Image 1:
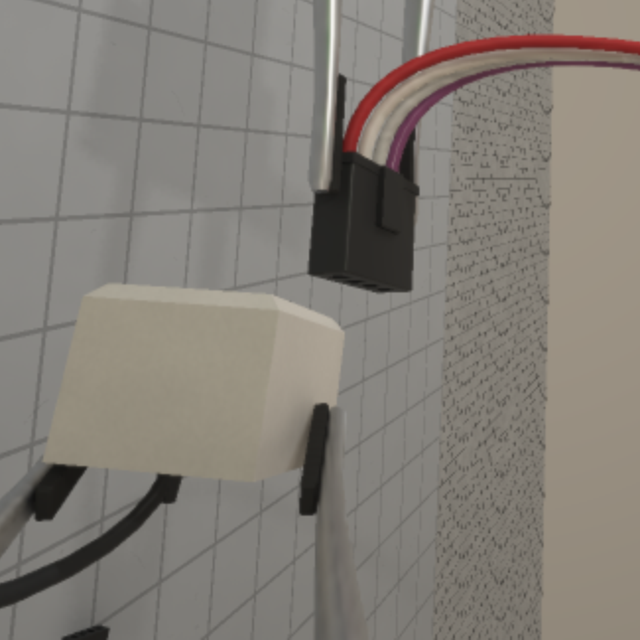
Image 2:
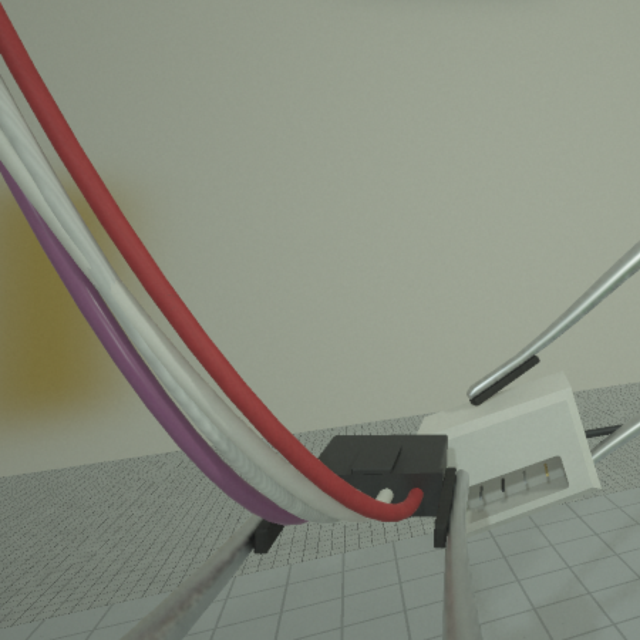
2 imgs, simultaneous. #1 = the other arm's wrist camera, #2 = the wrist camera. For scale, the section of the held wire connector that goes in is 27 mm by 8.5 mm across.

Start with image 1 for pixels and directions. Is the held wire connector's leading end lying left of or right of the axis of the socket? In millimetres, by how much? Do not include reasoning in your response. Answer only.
27.2 mm right
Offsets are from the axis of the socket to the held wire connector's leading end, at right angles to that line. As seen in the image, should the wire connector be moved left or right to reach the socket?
Left
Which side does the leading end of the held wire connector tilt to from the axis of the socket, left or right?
right
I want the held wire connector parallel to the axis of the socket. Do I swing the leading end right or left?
left
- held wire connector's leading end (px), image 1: (363, 283)
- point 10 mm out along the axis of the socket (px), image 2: (515, 506)
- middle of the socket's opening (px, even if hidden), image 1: (202, 300)
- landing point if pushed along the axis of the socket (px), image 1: (358, 322)
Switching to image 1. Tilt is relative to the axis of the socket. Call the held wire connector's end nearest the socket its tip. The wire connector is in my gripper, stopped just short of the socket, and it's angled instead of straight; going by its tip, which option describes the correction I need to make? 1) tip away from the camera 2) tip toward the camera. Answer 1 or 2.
1
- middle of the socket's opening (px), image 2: (514, 489)
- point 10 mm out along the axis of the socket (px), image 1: (214, 238)
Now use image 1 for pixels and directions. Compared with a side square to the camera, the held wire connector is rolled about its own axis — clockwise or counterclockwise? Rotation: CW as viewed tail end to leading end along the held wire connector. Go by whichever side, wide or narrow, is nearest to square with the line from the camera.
clockwise
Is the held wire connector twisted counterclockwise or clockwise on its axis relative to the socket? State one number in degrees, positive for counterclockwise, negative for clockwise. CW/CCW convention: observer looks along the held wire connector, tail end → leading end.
-19
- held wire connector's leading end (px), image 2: (390, 452)
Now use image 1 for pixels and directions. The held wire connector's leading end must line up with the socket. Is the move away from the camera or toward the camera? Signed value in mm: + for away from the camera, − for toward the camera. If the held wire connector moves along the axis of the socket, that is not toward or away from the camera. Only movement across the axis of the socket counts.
-17.9
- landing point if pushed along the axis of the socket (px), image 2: (395, 442)
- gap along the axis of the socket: 7.1 mm
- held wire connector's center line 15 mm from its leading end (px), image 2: (377, 480)
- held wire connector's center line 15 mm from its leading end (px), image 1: (367, 206)
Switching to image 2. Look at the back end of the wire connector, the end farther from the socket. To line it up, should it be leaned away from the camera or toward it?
Toward it
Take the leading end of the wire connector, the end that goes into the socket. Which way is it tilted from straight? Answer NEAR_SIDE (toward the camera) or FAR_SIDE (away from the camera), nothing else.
NEAR_SIDE
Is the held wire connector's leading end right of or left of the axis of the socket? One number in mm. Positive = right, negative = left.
-31.9
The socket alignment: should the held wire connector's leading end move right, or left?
right
